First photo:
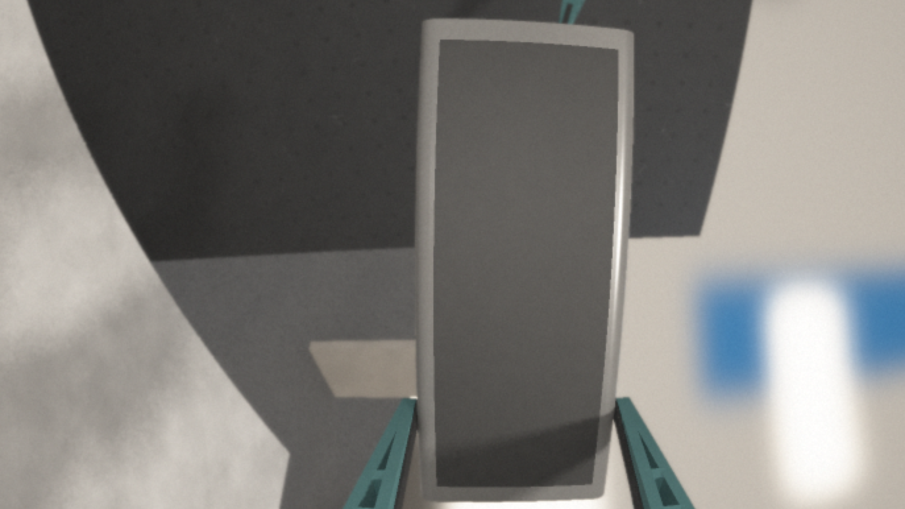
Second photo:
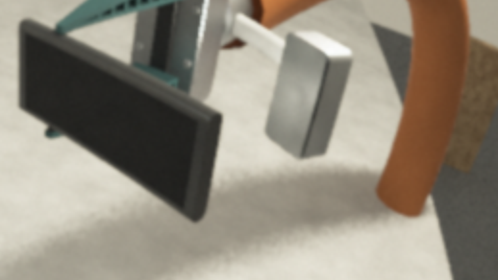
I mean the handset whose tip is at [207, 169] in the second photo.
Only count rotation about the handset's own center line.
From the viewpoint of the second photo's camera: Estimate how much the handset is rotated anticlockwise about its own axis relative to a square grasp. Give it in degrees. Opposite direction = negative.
3.5
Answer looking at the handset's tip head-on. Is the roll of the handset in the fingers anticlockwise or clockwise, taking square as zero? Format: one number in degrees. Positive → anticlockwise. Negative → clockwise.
3.5
